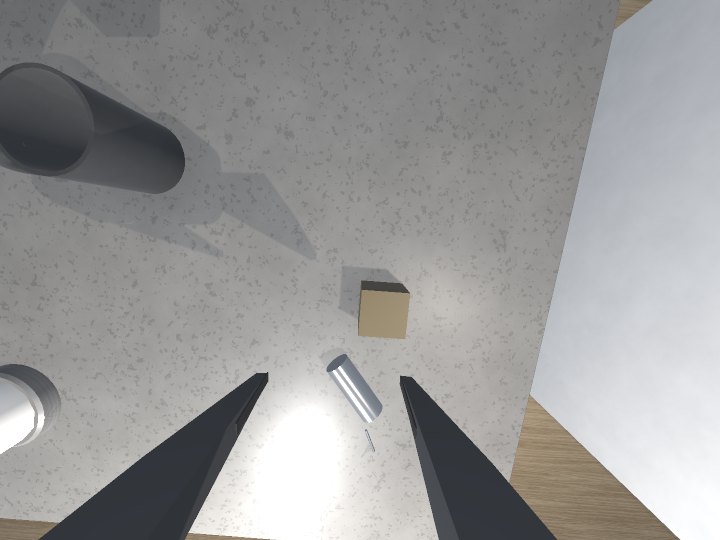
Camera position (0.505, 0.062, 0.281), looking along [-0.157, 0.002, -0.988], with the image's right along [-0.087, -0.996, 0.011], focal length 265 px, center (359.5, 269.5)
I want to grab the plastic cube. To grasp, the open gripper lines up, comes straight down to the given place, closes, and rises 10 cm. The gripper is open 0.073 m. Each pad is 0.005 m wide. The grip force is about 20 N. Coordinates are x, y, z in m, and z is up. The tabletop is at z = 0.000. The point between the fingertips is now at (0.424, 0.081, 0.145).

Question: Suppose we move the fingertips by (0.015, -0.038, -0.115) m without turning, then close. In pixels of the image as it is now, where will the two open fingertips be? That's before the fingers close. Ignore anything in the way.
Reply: (343, 293) and (418, 295)

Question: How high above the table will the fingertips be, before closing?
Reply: 0.030 m

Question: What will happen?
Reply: It's held firmly, and lifts cleanly.

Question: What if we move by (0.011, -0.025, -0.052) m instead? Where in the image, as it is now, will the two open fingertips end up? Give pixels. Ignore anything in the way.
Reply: (322, 321) and (420, 323)

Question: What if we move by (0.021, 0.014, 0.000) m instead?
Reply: (236, 342) and (371, 346)
